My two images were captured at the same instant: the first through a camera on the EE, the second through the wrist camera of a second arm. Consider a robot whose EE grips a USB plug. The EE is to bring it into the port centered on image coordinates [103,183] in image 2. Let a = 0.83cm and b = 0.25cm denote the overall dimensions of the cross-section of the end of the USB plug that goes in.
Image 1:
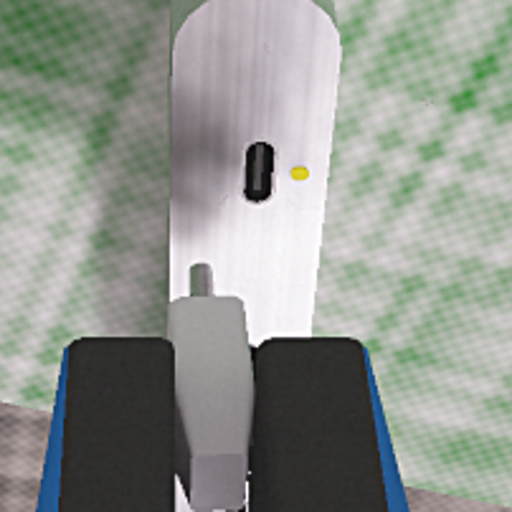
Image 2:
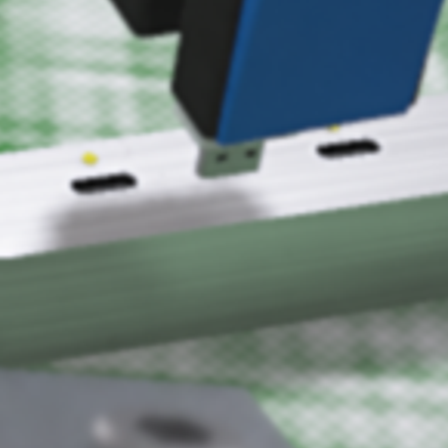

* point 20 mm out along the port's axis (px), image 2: [131, 53]
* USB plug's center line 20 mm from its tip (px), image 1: [214, 440]
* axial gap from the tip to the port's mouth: 5 mm
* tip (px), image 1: [199, 286]
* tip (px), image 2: [226, 171]
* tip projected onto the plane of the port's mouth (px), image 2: [218, 205]

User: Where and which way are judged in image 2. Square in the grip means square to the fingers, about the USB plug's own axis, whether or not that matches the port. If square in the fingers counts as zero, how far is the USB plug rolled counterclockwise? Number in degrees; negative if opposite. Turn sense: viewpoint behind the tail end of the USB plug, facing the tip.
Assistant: 0.0
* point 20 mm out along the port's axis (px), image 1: [270, 317]
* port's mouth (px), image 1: [258, 172]

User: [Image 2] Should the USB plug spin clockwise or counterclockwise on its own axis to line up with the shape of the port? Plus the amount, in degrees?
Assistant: 0.0 degrees

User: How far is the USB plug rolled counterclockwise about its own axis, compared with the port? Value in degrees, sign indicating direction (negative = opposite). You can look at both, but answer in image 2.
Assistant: 0.0
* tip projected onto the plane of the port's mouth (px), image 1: [198, 250]

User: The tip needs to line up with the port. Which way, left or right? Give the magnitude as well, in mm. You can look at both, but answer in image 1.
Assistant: right, 7 mm

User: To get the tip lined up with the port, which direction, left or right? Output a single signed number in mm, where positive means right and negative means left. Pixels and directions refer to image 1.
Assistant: 7
